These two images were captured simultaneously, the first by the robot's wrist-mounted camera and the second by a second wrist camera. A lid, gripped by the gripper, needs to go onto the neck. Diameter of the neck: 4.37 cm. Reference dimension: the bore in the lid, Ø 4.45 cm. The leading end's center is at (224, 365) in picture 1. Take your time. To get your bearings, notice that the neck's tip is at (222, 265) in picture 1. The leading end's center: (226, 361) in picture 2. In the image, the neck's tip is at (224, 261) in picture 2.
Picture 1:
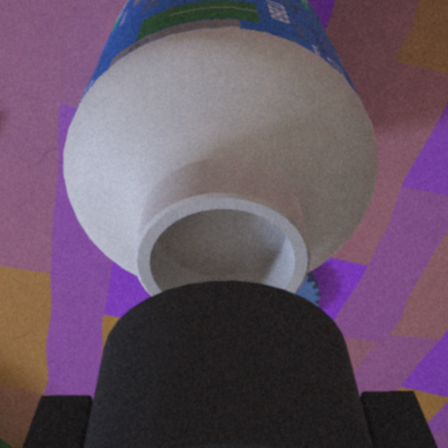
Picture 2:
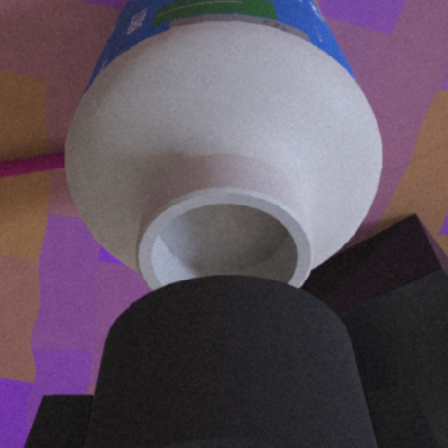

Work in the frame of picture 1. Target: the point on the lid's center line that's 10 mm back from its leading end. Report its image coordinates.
(225, 411)
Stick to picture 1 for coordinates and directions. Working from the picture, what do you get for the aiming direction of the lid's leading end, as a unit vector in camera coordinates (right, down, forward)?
[0.01, -0.57, 0.82]
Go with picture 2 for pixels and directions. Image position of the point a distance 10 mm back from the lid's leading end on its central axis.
(228, 407)
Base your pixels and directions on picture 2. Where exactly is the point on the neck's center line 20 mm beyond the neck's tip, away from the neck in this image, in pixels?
(226, 326)
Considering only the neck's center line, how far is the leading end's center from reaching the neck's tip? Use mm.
28.6 mm
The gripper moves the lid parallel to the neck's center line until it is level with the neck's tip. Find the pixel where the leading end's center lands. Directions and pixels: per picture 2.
(224, 261)
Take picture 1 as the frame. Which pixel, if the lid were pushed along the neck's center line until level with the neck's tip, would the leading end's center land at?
(222, 265)
